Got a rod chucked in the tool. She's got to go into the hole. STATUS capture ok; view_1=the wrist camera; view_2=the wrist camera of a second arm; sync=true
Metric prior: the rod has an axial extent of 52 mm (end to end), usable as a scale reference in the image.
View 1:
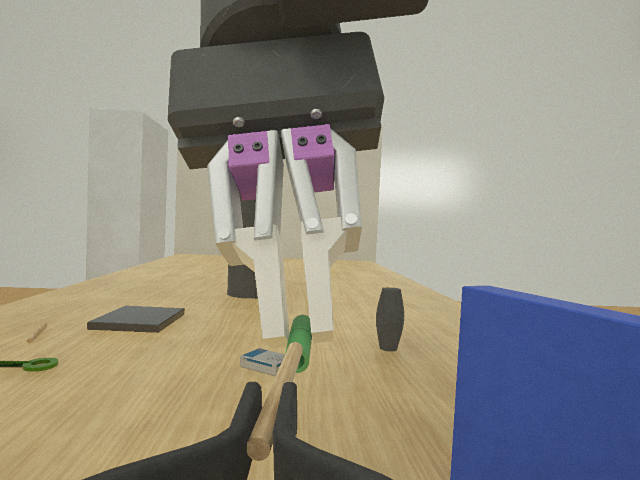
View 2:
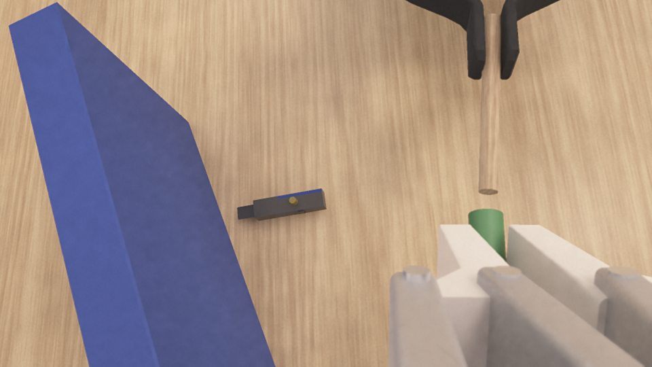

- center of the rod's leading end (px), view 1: (295, 349)
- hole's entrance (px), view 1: (296, 361)
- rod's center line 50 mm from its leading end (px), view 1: (260, 441)
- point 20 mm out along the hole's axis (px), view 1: (290, 394)
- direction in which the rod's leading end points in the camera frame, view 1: [0.08, -0.10, 0.99]
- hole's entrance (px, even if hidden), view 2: (485, 214)
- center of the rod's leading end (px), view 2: (488, 191)
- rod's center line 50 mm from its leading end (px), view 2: (492, 26)
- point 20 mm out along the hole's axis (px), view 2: (482, 147)
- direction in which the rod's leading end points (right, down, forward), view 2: [-0.12, 0.94, -0.32]
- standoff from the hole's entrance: 3.9 mm
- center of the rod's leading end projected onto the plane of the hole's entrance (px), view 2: (488, 206)
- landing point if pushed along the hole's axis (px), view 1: (296, 344)
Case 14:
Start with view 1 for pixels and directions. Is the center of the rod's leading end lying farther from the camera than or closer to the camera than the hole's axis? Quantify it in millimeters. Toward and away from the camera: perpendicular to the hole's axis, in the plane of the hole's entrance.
closer, 6.1 mm
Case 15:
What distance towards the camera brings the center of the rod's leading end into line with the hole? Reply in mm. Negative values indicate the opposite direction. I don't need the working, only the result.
-6.1
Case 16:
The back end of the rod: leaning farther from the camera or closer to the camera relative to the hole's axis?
closer
